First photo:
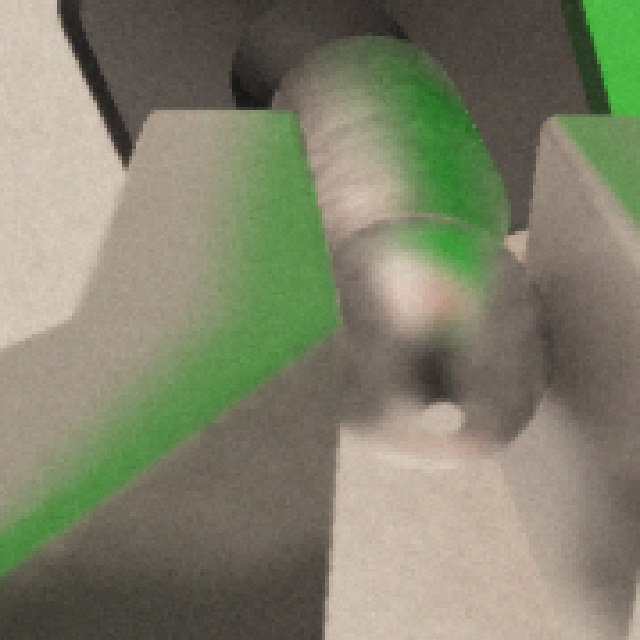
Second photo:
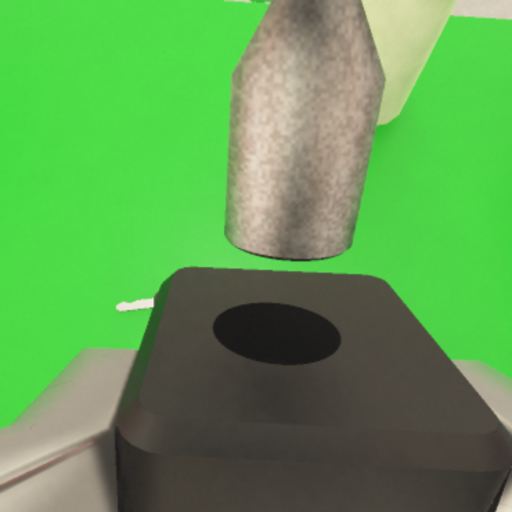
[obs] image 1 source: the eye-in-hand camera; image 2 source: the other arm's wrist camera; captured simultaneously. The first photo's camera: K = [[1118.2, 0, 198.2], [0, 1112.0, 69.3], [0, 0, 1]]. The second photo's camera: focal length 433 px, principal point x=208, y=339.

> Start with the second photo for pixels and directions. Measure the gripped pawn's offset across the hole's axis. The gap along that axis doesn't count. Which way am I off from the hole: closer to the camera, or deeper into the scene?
Deeper into the scene.

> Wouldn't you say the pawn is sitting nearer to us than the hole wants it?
No

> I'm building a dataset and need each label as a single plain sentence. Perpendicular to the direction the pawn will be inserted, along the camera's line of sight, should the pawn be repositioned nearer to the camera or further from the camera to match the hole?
It should be repositioned nearer to the camera.
